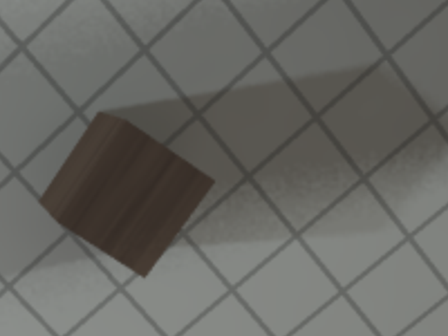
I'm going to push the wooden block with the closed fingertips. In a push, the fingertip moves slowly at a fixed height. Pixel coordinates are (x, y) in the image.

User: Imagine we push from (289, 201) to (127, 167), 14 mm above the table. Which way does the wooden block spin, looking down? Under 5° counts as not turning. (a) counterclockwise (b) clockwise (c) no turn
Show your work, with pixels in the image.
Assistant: In the image, it goes mostly left.
The center of mass is at (120, 192). Projected to the push's height, it's at (117, 189).
The push's line passes above the center of mass.
Pushing left, above the center of mass, turns it counterclockwise.
Answer: a
